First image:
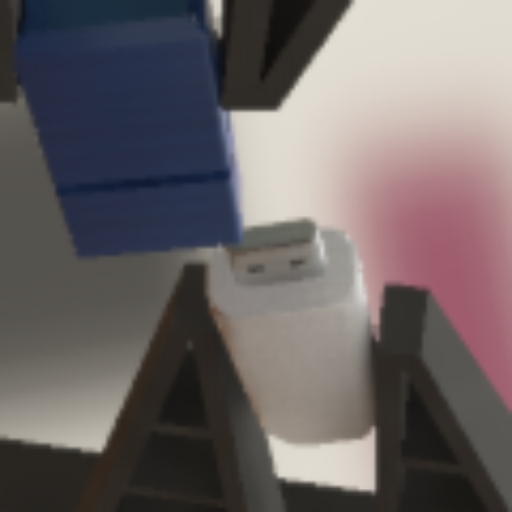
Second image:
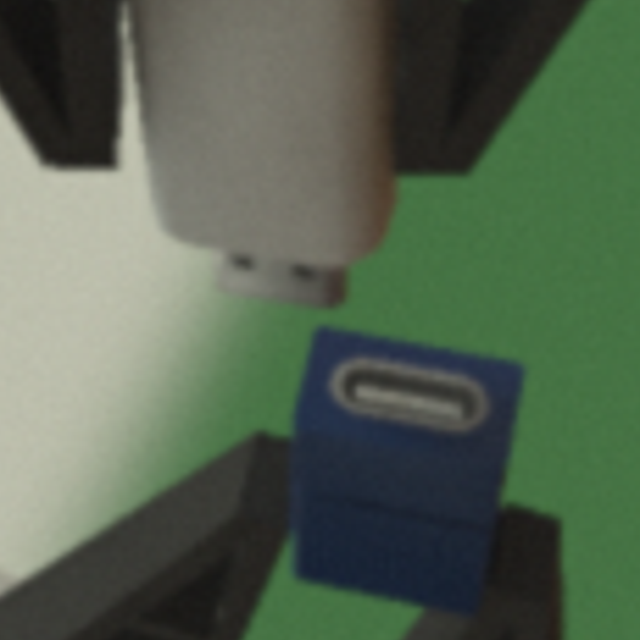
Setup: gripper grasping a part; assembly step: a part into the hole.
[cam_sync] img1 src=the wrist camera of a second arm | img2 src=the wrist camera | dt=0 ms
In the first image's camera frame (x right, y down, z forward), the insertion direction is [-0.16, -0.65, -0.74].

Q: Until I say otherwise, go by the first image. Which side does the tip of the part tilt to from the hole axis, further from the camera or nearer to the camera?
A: nearer

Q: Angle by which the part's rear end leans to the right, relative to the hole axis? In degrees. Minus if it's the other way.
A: 5

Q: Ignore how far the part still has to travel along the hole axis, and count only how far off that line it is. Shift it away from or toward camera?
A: Toward

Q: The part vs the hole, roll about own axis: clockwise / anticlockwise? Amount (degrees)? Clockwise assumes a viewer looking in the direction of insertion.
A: clockwise, 2 degrees

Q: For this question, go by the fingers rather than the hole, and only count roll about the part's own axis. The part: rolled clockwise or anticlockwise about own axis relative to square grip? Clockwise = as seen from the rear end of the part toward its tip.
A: clockwise
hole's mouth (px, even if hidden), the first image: (158, 213)
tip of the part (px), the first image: (269, 234)
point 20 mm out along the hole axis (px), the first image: (190, 347)
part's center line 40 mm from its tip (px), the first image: (324, 409)
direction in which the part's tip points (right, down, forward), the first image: [-0.22, -0.53, -0.82]
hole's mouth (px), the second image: (409, 394)
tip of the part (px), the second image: (280, 289)
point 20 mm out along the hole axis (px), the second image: (427, 207)
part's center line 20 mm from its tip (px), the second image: (263, 36)
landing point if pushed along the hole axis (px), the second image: (281, 345)
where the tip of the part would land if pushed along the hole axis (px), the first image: (262, 186)

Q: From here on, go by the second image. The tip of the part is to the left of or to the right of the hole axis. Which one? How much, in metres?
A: left, 0.0081 m

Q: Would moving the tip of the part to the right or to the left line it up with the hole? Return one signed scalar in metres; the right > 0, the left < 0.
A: 0.0081
